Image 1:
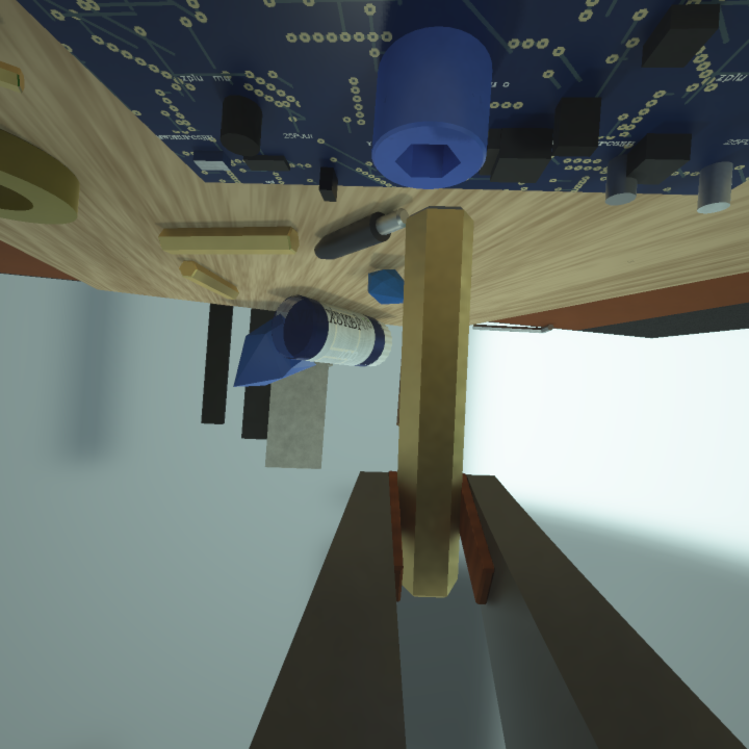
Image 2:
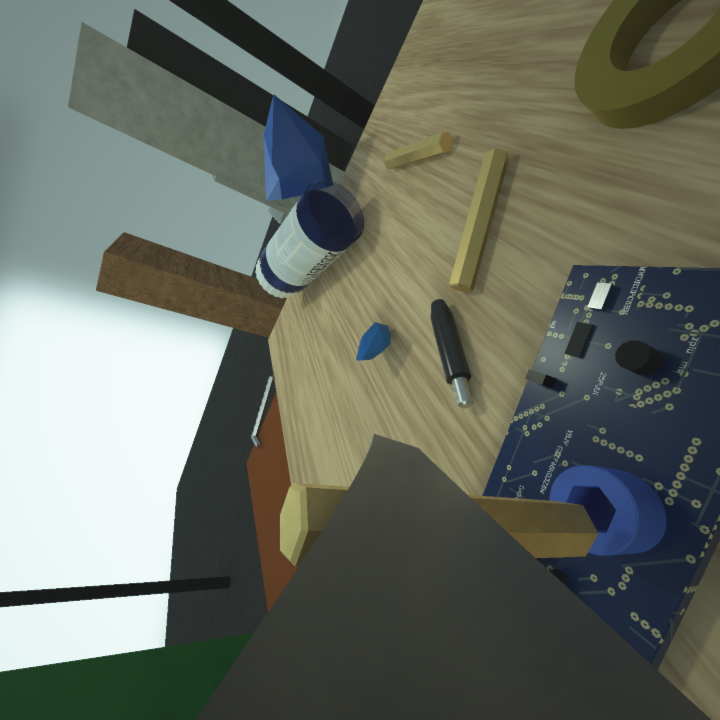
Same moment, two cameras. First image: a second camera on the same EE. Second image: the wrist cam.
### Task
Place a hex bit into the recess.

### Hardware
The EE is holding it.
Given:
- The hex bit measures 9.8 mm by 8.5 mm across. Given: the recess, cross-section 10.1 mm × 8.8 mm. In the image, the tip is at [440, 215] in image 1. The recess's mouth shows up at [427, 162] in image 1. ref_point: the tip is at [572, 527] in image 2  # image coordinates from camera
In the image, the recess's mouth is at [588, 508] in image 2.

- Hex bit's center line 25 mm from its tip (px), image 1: [433, 387]
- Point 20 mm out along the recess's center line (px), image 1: [418, 292]
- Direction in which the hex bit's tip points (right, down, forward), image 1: [0.03, -1.00, -0.07]
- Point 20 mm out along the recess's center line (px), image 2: [530, 505]
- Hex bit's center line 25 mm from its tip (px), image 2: [473, 525]
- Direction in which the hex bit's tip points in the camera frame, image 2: [0.88, 0.21, 0.43]
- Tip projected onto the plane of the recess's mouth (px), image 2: [598, 527]
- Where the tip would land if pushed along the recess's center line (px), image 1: [444, 151]
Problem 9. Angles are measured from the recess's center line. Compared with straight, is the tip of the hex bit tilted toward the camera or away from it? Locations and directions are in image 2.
The tip is tilted 5° toward the camera.
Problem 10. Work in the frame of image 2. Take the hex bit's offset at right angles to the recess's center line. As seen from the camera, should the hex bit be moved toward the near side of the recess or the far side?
far
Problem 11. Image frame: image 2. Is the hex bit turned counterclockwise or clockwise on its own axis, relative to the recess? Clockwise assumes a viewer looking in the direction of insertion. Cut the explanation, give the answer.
Clockwise
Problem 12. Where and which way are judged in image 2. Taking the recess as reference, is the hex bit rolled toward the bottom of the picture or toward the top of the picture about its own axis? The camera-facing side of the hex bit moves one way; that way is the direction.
Down
